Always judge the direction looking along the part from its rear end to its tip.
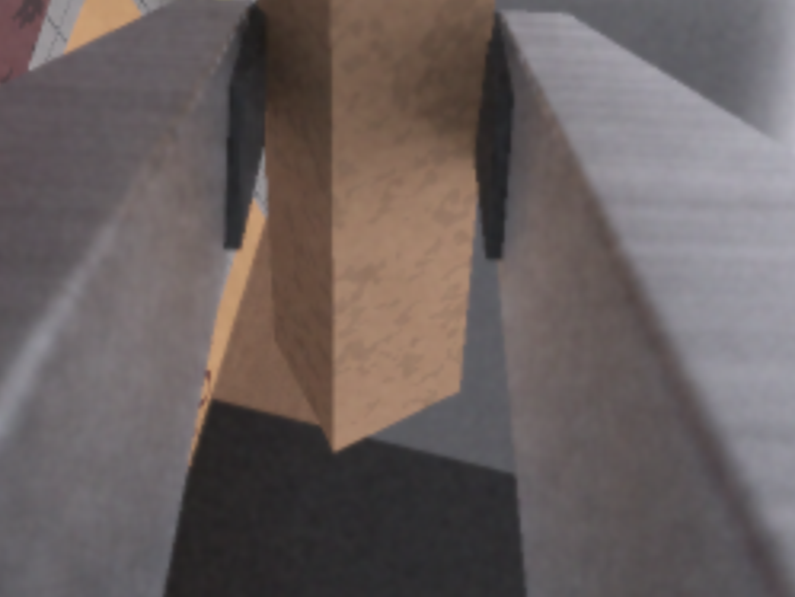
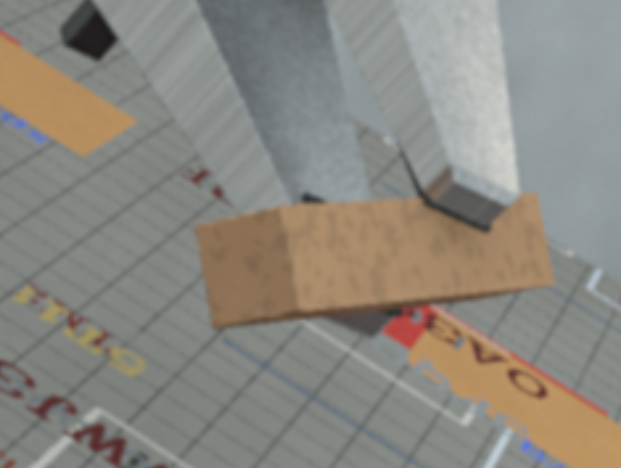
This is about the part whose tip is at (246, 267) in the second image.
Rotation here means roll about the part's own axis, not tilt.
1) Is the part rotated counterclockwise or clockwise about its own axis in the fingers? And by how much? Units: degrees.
counterclockwise, 29°
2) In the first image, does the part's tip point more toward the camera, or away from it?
away
